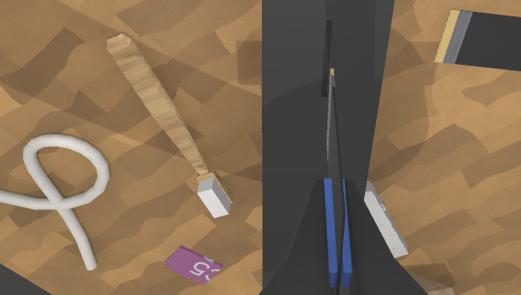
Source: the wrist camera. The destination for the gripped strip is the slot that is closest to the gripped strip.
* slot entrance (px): (327, 61)
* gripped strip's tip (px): (329, 108)
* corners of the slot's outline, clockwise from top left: (326, 20), (334, 20), (327, 97), (321, 97)
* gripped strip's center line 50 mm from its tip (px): (338, 233)
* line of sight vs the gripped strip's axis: 33 degrees
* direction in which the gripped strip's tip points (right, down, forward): [0.04, -0.50, 0.86]
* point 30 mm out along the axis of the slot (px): (333, 116)
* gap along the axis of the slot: 0.018 m
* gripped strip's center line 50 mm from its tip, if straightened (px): (343, 242)
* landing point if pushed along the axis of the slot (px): (326, 77)
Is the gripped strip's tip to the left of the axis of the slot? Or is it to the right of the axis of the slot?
left
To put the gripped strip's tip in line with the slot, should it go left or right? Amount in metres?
right, 0.001 m
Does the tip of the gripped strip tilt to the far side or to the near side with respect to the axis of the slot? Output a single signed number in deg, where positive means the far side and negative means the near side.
3
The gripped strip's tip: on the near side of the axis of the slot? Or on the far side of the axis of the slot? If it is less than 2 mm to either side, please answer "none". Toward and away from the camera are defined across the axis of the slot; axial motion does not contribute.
far side
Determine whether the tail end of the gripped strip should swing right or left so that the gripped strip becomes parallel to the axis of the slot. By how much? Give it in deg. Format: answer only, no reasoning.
right, 1 degree
